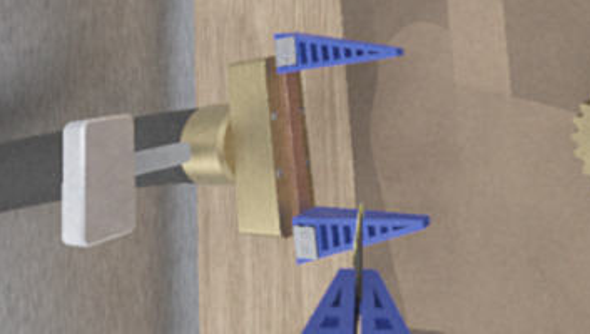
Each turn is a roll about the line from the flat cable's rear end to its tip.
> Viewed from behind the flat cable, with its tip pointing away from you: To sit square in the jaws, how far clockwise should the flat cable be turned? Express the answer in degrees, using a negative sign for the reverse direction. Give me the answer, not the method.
-7.1
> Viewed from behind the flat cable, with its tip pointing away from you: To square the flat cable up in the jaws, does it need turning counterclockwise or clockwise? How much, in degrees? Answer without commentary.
Counterclockwise, 7.1 degrees
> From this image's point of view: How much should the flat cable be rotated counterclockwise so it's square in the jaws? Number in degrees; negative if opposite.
7.1
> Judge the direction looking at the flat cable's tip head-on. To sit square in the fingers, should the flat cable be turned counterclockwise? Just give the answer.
No
